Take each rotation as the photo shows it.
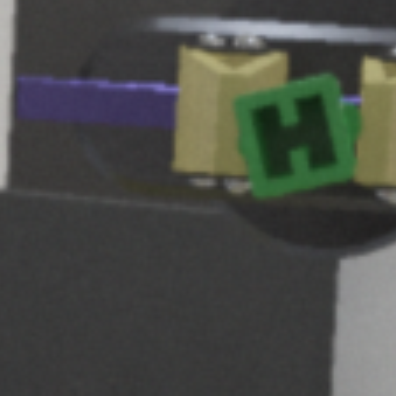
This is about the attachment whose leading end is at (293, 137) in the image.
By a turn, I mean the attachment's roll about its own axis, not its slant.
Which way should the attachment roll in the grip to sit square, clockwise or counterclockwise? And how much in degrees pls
16° clockwise
